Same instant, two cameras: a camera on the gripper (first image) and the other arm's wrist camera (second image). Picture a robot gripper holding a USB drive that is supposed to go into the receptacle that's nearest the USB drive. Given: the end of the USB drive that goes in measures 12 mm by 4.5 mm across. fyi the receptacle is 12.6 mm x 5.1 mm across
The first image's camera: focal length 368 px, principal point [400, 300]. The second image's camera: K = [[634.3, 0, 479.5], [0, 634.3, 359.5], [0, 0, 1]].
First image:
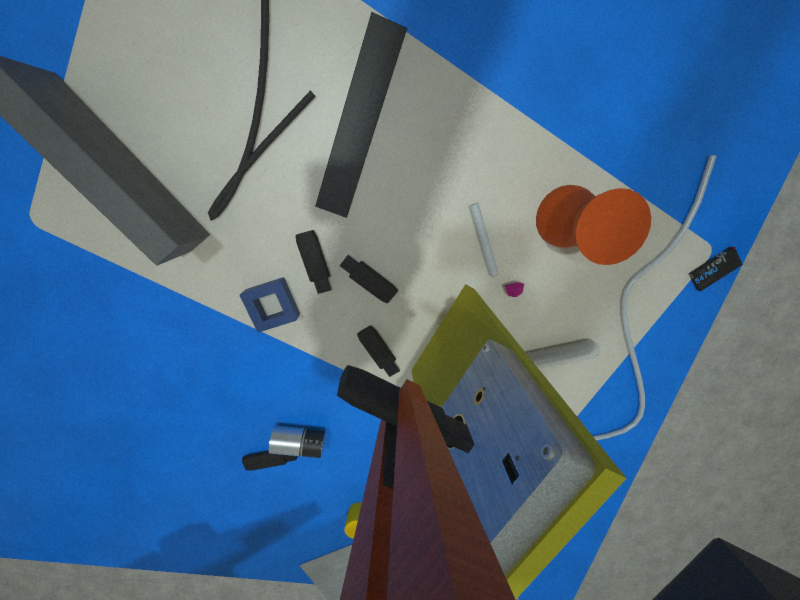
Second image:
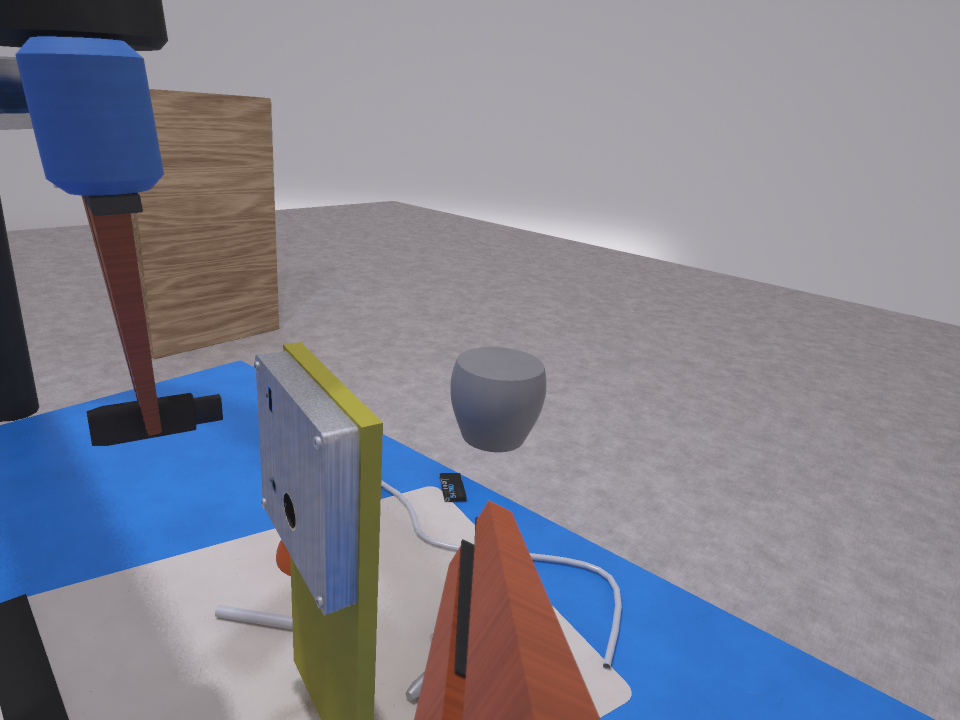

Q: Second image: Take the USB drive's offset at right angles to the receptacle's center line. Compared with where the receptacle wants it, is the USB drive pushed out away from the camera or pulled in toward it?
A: Pushed out

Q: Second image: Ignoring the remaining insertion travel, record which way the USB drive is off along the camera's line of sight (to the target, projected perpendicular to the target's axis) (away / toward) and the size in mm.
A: Away, 3.7 mm

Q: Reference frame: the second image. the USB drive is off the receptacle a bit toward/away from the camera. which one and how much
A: away, 3.7 mm
